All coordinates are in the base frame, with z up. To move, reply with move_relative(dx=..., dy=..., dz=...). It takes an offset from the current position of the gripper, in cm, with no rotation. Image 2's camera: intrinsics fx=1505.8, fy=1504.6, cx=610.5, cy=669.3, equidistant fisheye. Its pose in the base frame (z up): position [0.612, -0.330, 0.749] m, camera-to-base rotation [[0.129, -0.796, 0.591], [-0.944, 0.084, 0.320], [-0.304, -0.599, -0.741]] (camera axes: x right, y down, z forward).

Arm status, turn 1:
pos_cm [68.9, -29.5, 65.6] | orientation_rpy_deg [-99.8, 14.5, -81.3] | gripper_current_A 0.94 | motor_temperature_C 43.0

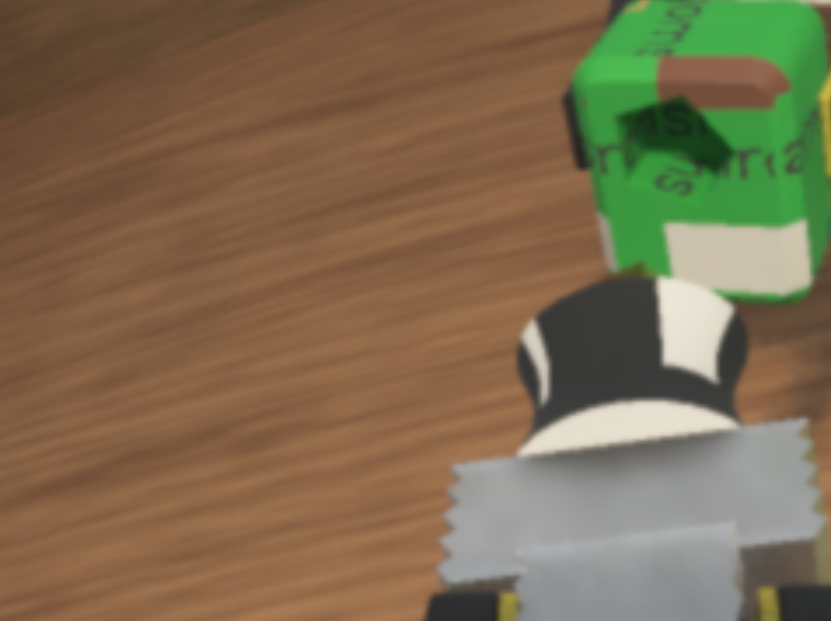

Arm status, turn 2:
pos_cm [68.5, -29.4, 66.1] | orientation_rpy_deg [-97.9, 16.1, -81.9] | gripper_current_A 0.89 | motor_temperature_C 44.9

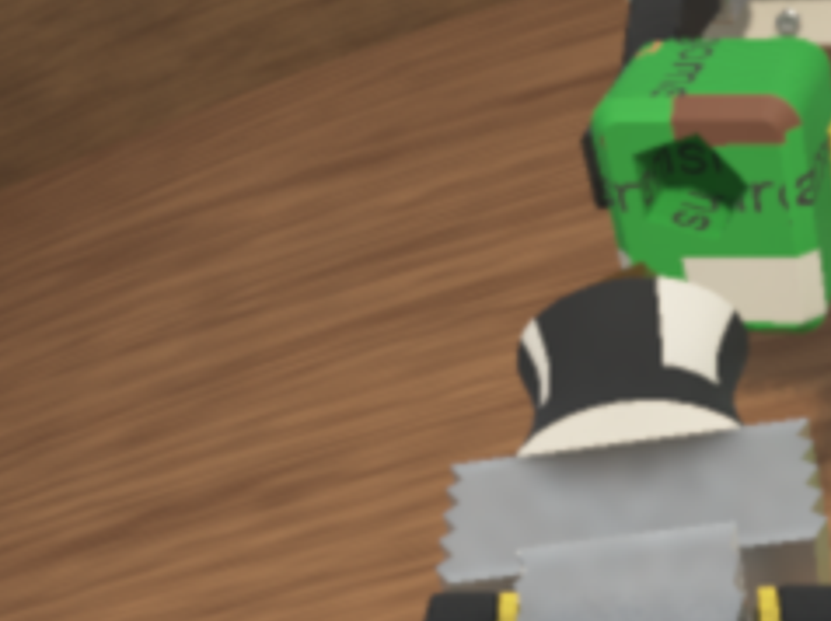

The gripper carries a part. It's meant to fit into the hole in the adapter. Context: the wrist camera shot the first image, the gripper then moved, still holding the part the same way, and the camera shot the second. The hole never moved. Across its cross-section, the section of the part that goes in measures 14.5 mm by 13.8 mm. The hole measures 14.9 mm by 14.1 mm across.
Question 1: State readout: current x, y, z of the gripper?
[68.5, -29.4, 66.1]

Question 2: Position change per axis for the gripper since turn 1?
[-0.4, 0.1, 0.5]

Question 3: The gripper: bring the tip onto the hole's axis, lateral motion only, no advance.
move_relative(dx=0.0, dy=0.0, dz=0.2)
